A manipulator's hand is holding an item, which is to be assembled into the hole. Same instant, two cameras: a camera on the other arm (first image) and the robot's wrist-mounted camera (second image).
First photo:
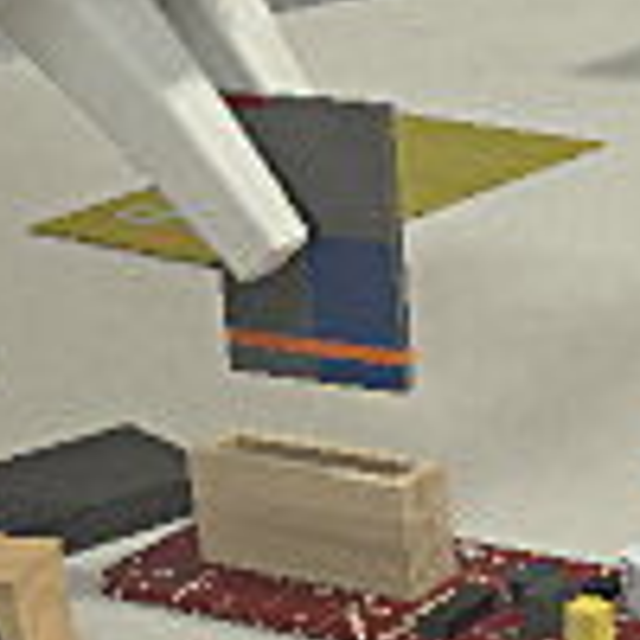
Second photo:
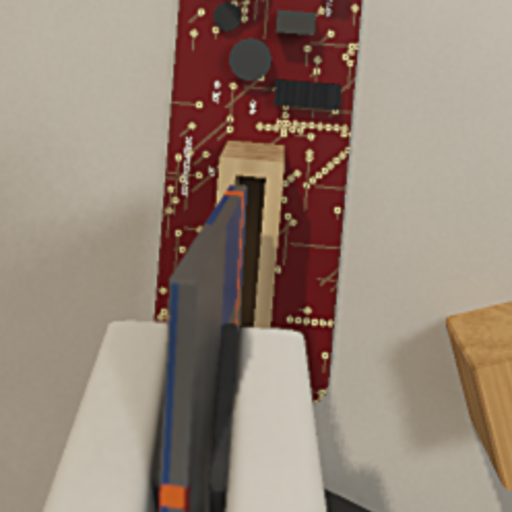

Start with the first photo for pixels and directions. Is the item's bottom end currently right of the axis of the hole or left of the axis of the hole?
Right
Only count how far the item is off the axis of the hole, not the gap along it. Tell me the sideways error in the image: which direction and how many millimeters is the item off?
Right, 1.9 mm
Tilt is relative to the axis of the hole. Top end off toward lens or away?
away
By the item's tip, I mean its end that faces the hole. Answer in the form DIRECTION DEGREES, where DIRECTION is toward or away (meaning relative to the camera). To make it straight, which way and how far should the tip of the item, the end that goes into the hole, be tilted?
away 3
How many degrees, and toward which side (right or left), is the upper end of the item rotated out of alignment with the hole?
2° to the right
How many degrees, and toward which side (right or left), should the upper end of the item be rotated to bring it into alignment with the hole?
2° to the left
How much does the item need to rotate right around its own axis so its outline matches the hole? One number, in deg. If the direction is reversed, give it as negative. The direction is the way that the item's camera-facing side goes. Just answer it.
-2
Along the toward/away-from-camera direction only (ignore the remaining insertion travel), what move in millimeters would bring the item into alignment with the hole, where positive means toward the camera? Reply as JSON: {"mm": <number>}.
{"mm": -0.7}
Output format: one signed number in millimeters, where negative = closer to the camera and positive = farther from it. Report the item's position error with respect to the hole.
-0.7
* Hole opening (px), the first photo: [314, 456]
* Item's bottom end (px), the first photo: [321, 380]
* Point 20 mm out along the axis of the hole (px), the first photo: [292, 288]
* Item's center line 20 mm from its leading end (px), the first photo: [305, 205]
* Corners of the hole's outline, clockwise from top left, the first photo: [213, 447], [236, 435], [417, 465], [395, 478]
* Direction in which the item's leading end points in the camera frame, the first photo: [0.02, 0.92, 0.39]
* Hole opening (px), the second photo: [242, 272]
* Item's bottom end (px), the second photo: [233, 283]
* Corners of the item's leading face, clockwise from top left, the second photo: [230, 184], [247, 185], [237, 382], [220, 380]
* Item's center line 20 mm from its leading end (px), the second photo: [204, 363]
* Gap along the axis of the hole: 0.92 cm
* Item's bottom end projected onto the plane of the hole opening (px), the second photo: [238, 258]
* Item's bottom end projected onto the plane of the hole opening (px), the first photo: [330, 456]
